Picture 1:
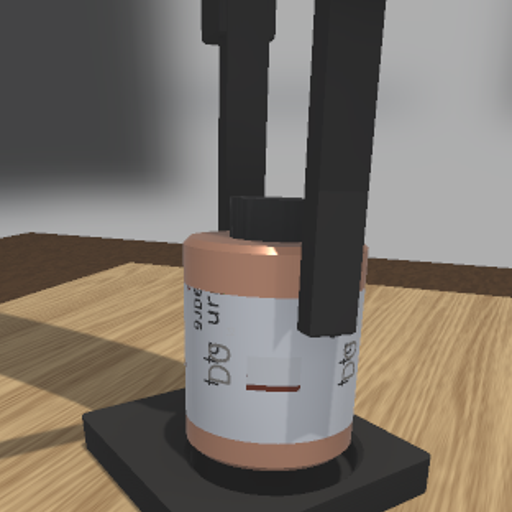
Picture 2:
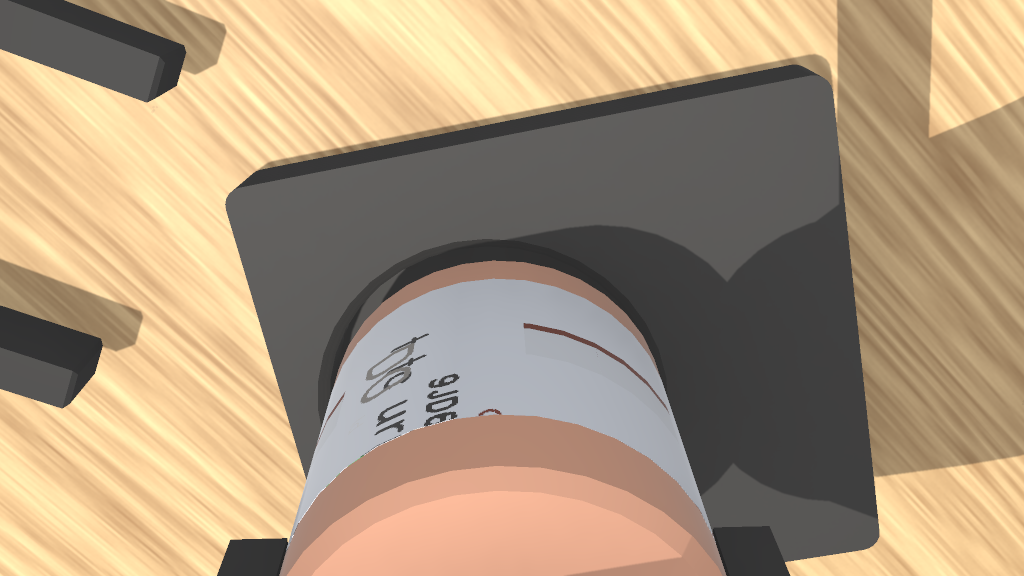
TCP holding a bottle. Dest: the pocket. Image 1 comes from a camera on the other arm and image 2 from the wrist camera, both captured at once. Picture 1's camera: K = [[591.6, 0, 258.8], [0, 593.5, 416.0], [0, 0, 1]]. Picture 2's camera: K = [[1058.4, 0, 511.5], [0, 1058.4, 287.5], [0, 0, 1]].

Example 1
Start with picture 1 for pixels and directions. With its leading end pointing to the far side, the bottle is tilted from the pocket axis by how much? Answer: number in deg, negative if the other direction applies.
-4

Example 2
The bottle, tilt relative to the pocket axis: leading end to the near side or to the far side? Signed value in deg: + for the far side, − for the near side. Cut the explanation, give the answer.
-4
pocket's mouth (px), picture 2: (492, 407)
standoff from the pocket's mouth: 3.9 mm
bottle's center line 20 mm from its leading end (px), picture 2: (499, 467)
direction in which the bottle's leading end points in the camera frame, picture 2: [-0.02, -0.38, 0.93]

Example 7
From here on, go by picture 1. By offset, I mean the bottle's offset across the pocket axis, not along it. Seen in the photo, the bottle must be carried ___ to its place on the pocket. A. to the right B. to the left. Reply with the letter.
A

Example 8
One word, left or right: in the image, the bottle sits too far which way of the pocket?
left
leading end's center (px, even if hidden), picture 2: (498, 409)
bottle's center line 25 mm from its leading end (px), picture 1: (270, 370)
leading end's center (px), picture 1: (268, 436)
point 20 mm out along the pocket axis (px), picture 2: (486, 458)
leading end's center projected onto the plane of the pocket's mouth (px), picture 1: (268, 445)

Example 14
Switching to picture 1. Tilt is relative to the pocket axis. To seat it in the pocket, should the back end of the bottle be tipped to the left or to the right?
left

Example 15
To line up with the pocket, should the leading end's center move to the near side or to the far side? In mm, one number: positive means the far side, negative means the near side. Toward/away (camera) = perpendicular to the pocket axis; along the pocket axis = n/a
-0.6

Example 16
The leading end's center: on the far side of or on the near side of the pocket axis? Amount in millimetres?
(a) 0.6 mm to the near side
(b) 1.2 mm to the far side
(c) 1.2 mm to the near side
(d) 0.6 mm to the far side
d
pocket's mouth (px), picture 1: (273, 446)
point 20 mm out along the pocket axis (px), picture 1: (274, 396)
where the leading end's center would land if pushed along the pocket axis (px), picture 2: (499, 400)

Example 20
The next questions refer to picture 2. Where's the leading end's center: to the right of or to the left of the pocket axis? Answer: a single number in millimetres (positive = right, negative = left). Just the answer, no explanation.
1.2

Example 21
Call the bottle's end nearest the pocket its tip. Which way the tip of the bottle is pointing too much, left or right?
It points too much to the left.

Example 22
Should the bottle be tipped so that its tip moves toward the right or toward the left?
Its tip should move toward the right.
